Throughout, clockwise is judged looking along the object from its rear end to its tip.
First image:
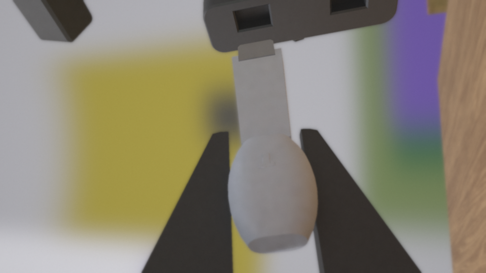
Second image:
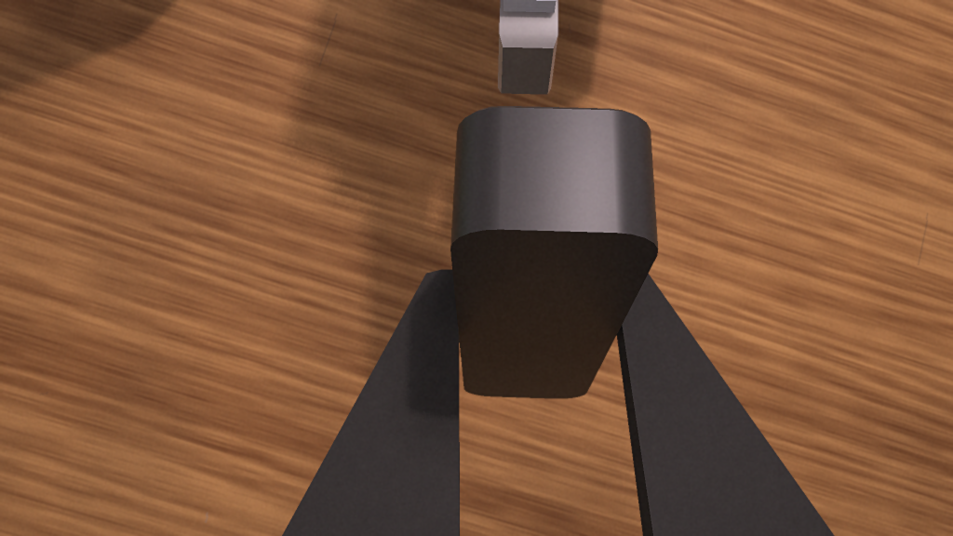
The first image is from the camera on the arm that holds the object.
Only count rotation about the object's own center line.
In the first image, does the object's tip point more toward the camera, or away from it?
away
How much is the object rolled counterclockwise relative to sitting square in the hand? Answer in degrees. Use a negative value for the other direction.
+11
